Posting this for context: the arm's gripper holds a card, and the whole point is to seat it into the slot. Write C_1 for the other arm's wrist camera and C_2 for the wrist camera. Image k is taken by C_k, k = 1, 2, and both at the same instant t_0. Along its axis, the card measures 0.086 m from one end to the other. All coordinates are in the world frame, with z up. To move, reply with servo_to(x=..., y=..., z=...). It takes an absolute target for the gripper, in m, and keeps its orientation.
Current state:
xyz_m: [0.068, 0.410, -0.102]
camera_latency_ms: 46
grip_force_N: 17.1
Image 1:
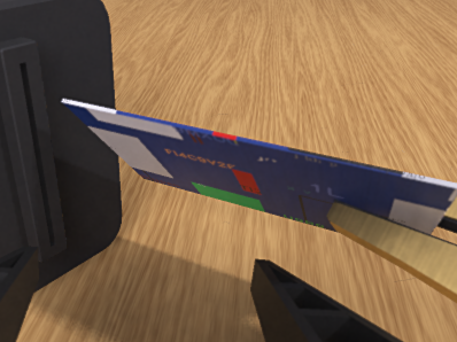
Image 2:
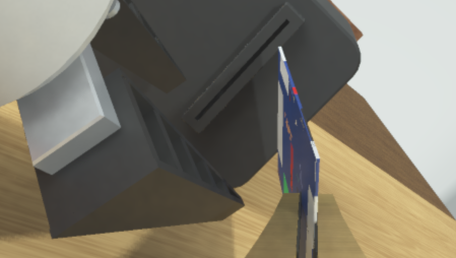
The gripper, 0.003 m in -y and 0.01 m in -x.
servo_to(x=0.058, y=0.407, z=-0.102)

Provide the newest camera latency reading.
46 ms
